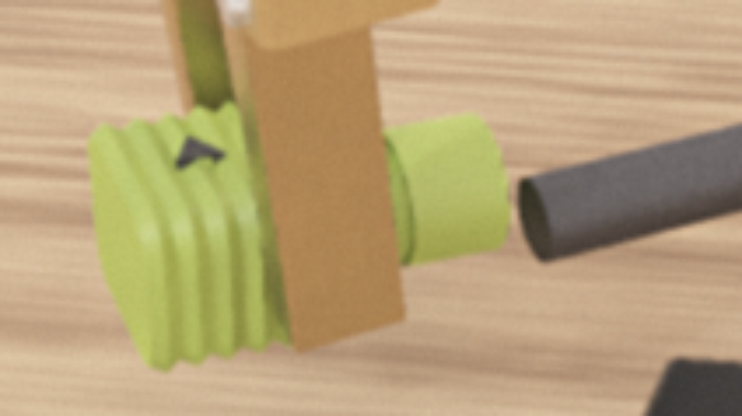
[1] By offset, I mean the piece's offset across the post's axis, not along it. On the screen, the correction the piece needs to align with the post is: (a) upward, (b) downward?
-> (b) downward

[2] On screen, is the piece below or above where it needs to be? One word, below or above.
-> above

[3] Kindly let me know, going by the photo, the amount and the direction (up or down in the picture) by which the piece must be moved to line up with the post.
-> Down, 5.1 mm

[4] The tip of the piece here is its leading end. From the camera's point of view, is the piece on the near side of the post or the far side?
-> The far side.

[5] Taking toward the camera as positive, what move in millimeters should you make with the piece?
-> 4.7 mm

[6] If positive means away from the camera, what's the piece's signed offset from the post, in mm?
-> +4.7 mm

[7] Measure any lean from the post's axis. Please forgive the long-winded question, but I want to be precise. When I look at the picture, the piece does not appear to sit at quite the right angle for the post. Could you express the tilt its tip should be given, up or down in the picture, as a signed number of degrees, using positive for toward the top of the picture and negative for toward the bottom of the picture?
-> +3°

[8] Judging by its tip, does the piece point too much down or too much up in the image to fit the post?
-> down
